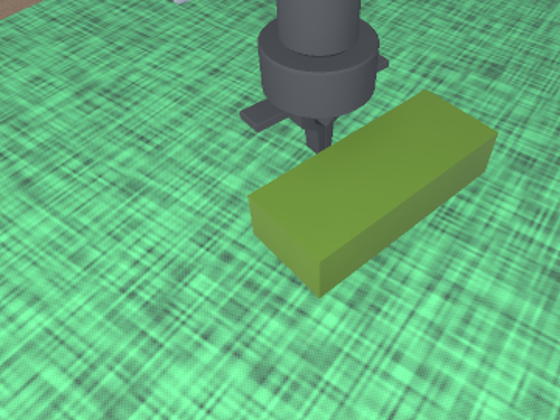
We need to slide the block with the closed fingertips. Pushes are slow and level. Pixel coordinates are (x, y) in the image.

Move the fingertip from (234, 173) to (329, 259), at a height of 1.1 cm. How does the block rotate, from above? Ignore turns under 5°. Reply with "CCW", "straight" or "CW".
CCW
